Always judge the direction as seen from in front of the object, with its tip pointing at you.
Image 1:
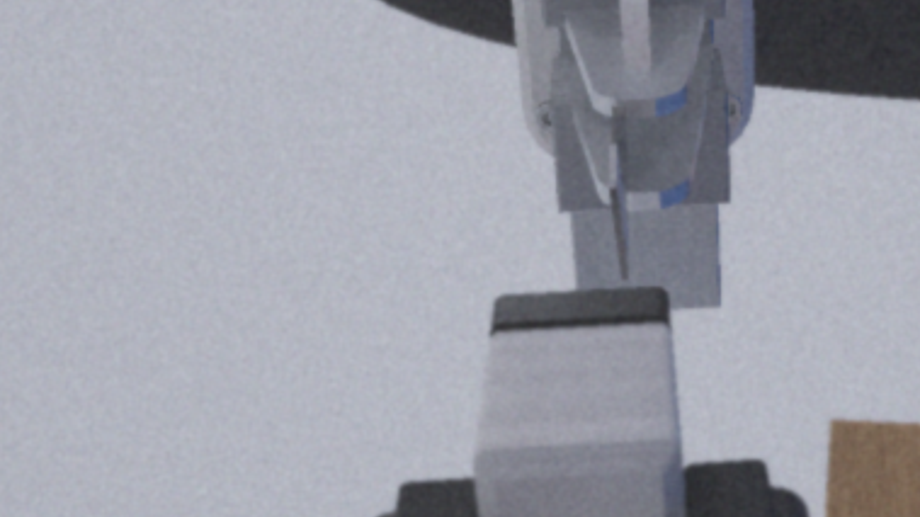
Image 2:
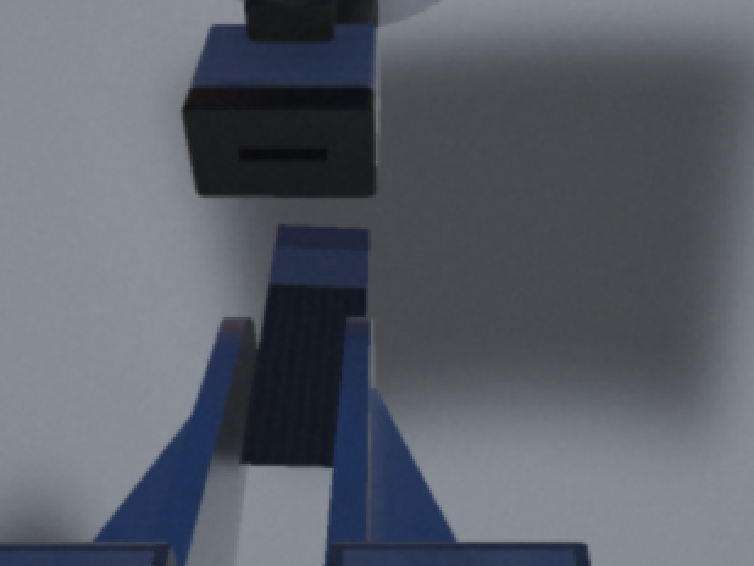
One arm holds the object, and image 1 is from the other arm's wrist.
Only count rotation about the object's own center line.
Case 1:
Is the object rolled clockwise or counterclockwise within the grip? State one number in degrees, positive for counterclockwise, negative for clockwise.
4
